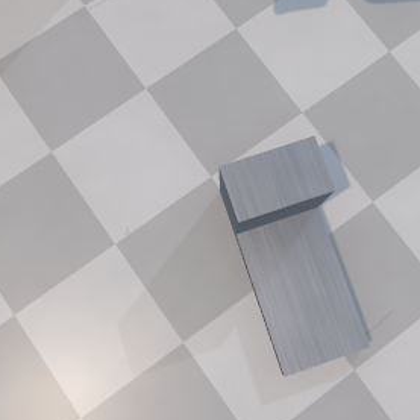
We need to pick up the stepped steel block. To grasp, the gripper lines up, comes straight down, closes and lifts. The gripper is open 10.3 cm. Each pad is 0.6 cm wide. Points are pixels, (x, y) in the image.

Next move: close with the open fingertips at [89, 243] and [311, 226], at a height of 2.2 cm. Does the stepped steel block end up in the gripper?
No.
